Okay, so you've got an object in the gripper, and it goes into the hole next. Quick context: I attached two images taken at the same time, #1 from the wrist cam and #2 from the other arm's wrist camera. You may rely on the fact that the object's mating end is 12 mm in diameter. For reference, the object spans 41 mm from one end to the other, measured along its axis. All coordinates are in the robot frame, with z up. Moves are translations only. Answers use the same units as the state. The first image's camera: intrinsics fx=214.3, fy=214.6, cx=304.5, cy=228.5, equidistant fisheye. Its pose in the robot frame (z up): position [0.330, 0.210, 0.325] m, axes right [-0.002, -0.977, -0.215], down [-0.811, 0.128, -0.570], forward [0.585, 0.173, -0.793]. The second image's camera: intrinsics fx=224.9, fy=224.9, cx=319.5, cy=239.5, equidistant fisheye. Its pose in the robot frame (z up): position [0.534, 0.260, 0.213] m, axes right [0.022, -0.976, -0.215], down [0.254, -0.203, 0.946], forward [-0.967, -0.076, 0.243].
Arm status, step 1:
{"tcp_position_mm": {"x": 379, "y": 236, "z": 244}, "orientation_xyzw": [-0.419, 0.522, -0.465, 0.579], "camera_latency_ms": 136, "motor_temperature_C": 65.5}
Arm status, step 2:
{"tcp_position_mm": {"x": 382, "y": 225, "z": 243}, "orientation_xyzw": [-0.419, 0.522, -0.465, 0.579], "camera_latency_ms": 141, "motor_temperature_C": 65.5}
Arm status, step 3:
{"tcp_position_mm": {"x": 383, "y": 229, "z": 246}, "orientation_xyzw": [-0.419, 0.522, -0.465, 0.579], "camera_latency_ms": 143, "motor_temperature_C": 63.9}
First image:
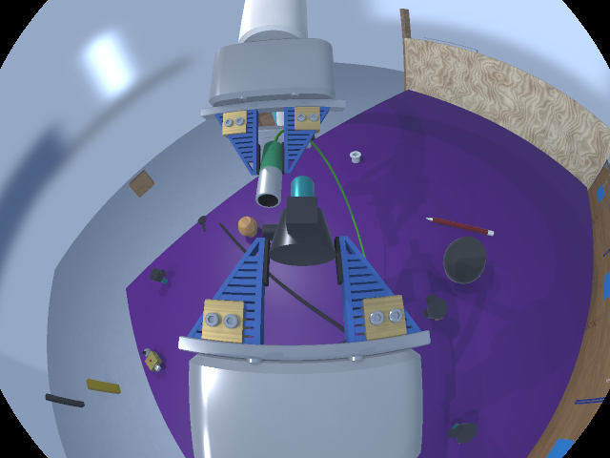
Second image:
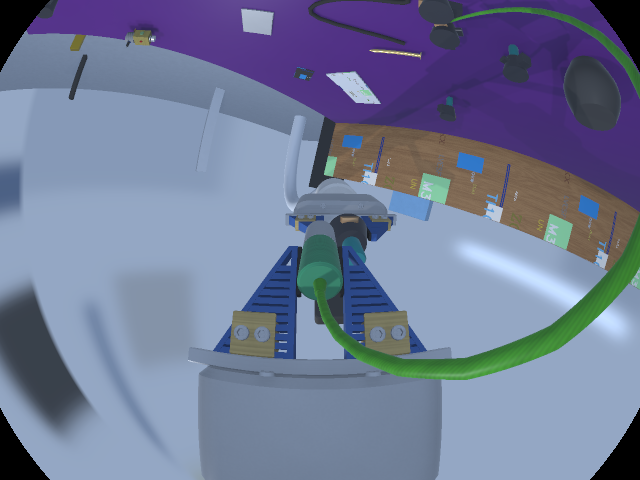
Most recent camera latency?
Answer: 143 ms
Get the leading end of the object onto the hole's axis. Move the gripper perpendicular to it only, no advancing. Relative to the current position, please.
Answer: {"x": 1, "y": 24, "z": -11}
